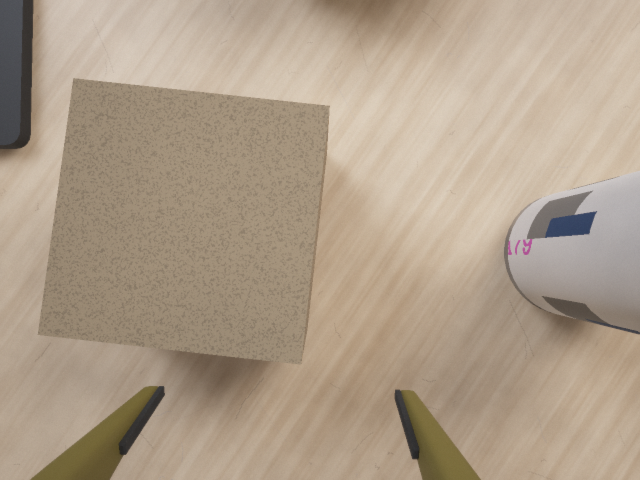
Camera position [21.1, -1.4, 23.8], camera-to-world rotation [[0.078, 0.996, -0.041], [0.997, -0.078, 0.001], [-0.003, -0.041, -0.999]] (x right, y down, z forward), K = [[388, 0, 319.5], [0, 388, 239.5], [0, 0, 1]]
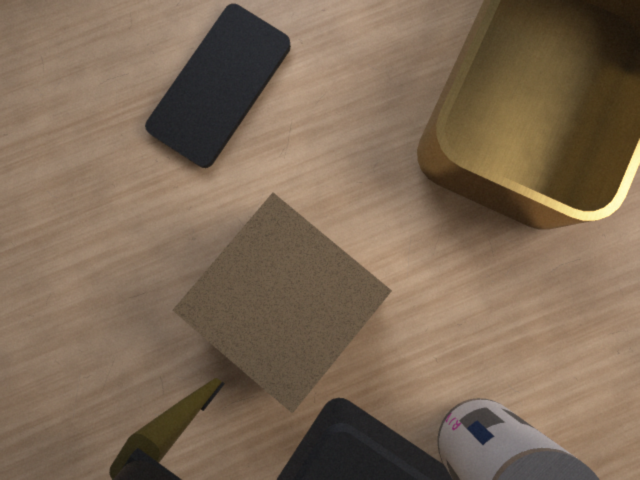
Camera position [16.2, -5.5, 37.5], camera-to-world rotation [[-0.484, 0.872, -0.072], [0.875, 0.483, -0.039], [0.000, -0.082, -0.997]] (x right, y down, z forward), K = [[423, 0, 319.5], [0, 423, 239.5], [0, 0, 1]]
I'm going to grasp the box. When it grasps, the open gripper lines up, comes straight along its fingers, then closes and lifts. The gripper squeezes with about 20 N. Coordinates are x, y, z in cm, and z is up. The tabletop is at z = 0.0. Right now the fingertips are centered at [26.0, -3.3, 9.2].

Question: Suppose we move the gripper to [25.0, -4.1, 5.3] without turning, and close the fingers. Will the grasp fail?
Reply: Yes

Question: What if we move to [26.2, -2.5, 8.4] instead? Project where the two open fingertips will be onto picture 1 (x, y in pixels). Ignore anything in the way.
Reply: [192, 388] and [409, 391]

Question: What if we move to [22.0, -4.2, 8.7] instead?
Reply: [141, 284] and [360, 287]

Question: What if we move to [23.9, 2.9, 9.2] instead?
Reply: [326, 320] and [554, 324]
